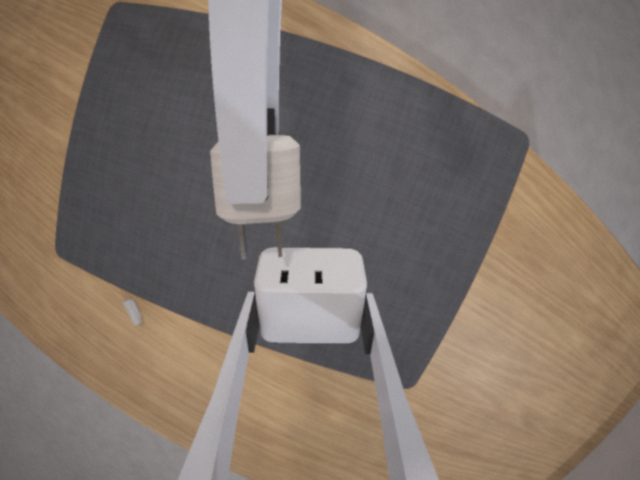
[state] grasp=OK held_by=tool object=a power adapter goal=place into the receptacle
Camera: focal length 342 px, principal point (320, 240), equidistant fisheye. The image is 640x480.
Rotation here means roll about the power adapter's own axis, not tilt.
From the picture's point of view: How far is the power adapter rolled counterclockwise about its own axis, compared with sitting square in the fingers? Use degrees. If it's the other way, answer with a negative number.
8
